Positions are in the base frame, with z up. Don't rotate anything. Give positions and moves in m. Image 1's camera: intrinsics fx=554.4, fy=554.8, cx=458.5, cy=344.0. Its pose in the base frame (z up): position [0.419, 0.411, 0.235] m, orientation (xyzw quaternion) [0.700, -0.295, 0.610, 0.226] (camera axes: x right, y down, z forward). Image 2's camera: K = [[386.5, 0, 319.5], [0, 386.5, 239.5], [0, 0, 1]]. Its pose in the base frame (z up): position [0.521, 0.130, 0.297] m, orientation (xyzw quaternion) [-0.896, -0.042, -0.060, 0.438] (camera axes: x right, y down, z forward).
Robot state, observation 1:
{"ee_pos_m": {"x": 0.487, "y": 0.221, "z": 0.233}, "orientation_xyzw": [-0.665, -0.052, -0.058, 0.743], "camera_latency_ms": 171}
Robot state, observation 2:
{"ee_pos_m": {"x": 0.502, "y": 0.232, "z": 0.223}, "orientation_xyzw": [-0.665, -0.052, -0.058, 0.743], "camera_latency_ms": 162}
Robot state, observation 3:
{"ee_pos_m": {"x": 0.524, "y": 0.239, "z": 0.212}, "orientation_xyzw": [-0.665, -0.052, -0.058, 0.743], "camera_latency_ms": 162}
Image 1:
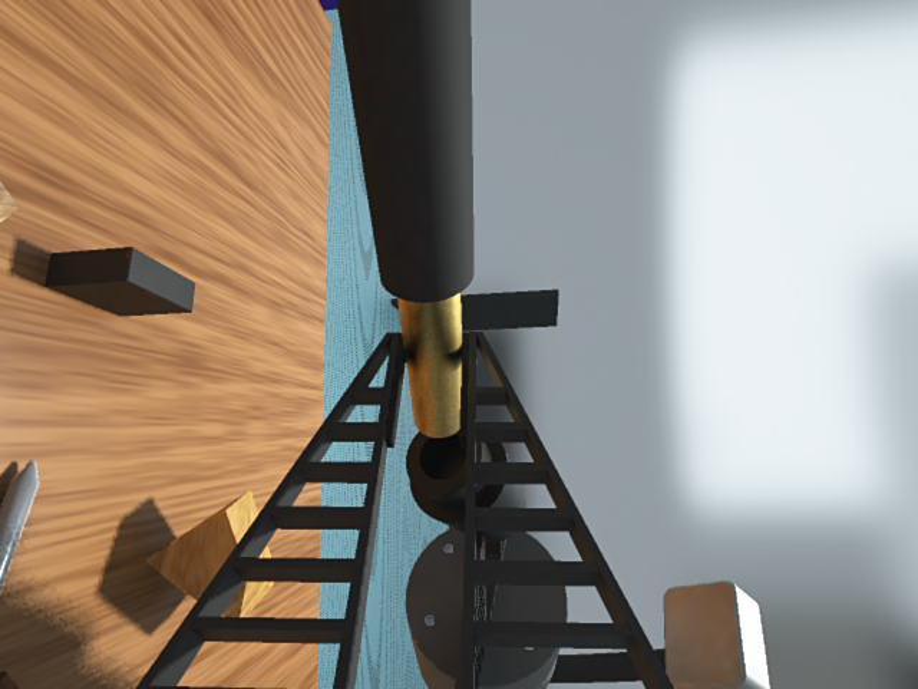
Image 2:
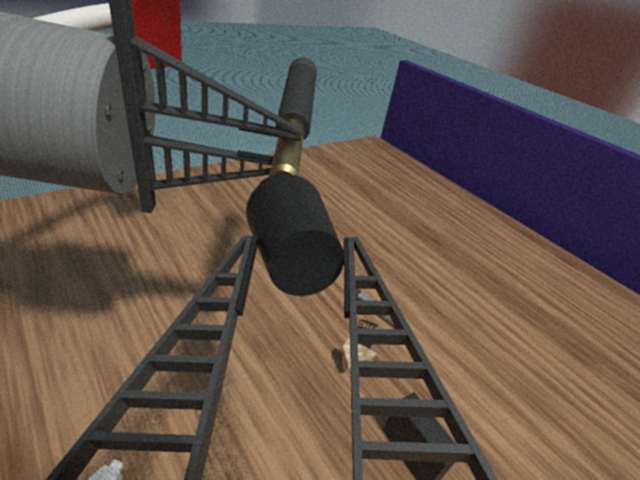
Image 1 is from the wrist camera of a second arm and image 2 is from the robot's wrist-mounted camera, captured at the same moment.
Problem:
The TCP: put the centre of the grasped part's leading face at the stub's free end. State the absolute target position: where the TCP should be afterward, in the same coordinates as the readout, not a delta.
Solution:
{"x": 0.524, "y": 0.255, "z": 0.214}
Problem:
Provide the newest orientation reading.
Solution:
[-0.665, -0.052, -0.058, 0.743]
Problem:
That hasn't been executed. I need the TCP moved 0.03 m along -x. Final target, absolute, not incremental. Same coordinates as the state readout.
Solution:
{"x": 0.494, "y": 0.239, "z": 0.212}
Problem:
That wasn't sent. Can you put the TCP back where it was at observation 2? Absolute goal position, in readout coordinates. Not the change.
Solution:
{"x": 0.502, "y": 0.232, "z": 0.223}
